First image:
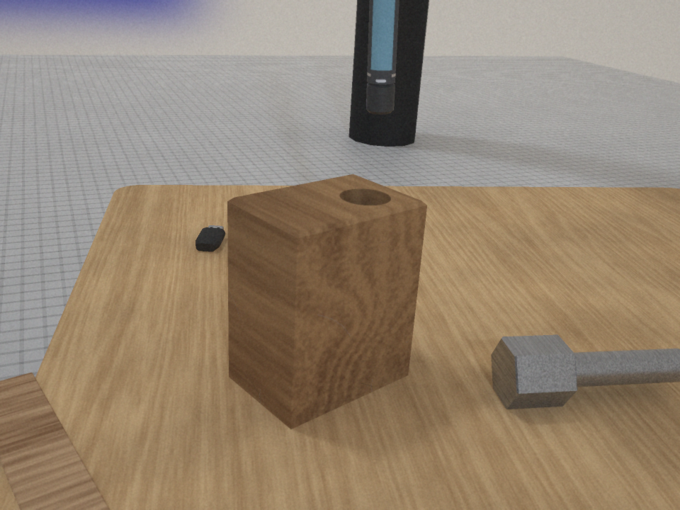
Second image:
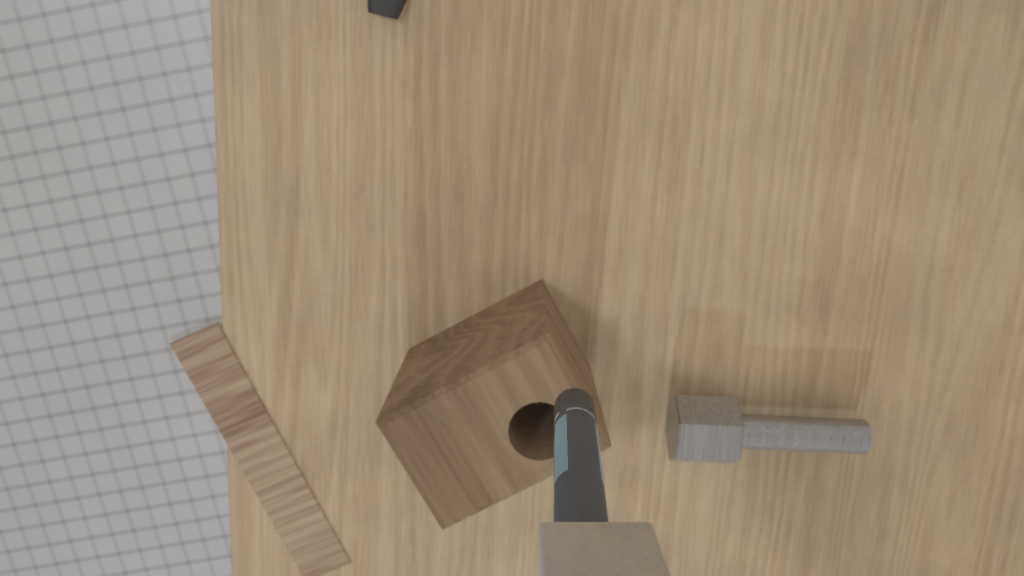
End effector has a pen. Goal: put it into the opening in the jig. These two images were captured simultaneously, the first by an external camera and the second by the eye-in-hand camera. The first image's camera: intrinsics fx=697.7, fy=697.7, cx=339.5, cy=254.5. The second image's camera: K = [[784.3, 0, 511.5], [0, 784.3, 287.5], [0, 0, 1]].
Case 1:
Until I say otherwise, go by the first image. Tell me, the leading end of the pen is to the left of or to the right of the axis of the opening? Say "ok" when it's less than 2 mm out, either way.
Right

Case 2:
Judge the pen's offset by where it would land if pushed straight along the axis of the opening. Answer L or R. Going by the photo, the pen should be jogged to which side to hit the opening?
L

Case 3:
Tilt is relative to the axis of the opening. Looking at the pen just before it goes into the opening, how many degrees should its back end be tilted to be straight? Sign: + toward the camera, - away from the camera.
-1.8°

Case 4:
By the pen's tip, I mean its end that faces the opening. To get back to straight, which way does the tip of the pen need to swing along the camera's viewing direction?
Toward the camera
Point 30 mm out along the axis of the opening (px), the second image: (542, 485)
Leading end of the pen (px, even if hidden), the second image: (574, 405)
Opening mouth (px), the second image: (539, 431)
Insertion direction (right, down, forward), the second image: [0.01, -0.23, 0.97]
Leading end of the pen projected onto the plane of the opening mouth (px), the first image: (374, 180)
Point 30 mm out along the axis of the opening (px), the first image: (372, 103)
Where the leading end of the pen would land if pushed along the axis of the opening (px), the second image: (568, 370)
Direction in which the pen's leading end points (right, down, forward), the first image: [-0.02, 0.91, 0.42]
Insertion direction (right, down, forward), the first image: [-0.06, 0.92, 0.40]
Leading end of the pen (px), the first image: (379, 111)

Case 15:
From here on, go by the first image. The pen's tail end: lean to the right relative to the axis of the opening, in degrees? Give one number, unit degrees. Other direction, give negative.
-2.2

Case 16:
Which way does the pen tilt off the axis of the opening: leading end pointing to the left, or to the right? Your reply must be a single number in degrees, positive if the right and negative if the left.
2.2
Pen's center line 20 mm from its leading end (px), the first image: (382, 50)
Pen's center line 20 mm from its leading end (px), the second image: (576, 443)

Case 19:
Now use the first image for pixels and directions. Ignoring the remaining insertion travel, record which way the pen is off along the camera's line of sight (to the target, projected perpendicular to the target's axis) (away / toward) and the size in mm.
Away, 18.4 mm

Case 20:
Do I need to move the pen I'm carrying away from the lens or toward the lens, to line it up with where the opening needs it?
I need to move it toward the lens.
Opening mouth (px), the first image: (365, 196)

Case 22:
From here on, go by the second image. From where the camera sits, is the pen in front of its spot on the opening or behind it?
in front

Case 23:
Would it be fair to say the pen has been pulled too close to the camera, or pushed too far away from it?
pulled
